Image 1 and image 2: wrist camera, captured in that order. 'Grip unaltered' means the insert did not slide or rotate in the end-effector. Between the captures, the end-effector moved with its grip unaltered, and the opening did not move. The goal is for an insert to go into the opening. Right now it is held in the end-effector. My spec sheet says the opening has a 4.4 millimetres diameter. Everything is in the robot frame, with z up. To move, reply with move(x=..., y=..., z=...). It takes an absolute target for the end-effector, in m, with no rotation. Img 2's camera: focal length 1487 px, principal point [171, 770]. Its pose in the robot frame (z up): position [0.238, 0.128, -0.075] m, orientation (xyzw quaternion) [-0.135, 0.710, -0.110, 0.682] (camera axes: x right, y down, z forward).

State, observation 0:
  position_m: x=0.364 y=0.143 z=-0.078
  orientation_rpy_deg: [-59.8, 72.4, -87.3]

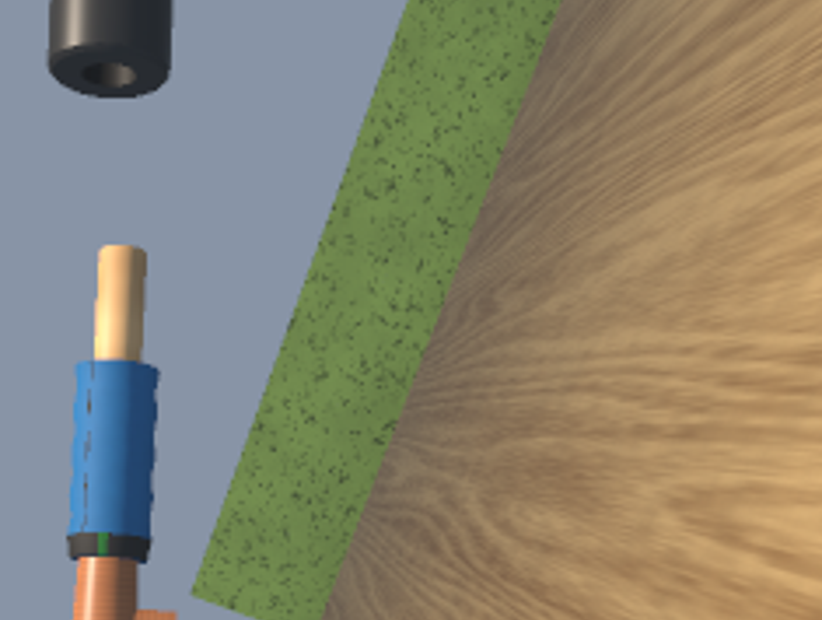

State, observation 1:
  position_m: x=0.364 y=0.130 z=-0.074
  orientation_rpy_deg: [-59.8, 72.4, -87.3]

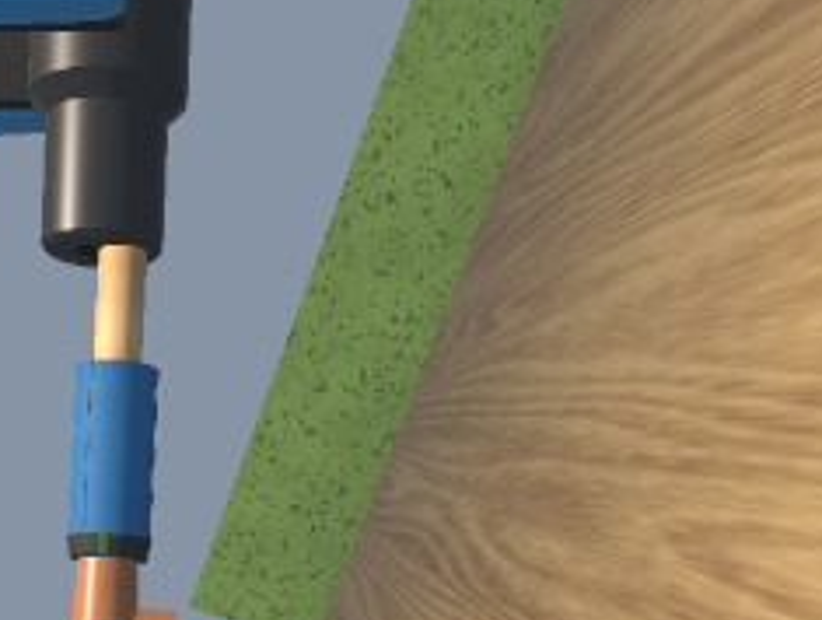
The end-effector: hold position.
move(x=0.364, y=0.130, z=-0.074)
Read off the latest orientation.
[-59.8, 72.4, -87.3]
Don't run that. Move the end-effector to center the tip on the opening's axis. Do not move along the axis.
move(x=0.365, y=0.131, z=-0.072)
